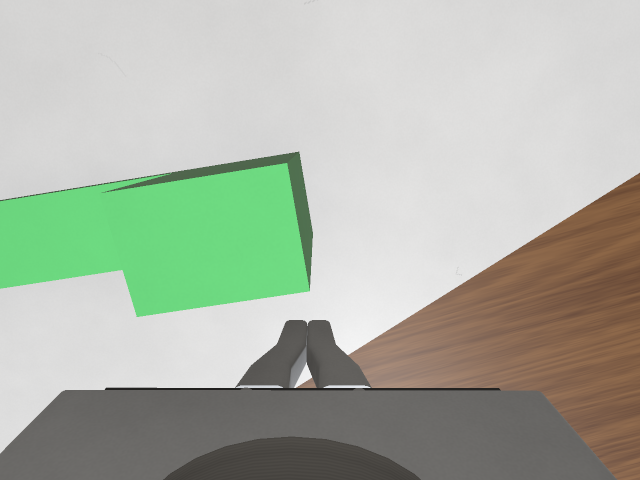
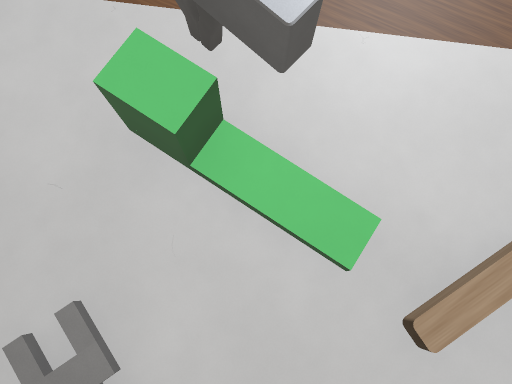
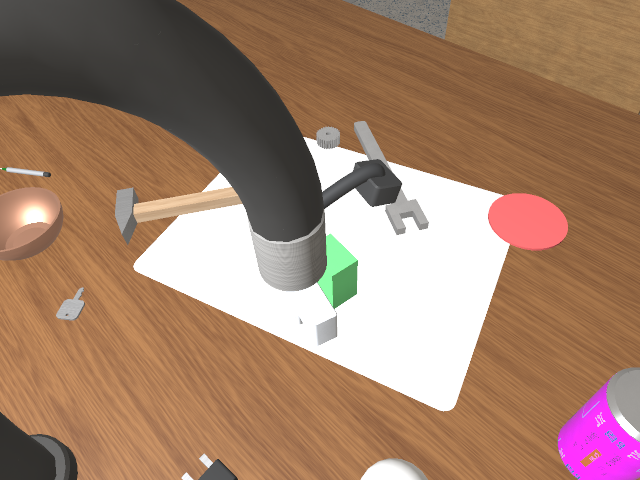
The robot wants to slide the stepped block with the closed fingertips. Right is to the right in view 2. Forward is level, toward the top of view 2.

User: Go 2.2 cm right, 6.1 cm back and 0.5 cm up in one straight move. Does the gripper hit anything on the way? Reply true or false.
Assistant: true
